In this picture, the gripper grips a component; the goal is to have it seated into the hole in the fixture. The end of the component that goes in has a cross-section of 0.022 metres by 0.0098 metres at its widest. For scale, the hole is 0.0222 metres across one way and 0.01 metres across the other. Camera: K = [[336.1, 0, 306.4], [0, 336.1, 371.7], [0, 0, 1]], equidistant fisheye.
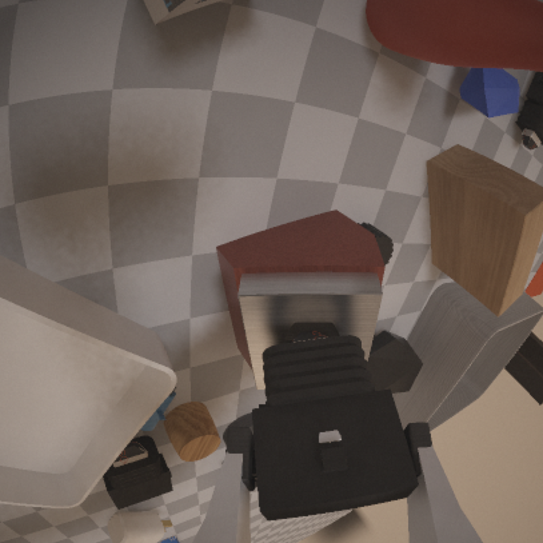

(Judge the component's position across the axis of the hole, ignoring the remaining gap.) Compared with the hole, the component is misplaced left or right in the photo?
Left
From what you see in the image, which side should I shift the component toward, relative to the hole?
The right
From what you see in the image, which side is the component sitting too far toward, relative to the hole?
The left
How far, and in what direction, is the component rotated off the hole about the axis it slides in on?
3 degrees counterclockwise
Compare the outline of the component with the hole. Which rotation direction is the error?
Counterclockwise
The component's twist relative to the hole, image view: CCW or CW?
CCW
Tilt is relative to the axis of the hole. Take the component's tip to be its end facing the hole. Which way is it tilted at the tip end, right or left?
left
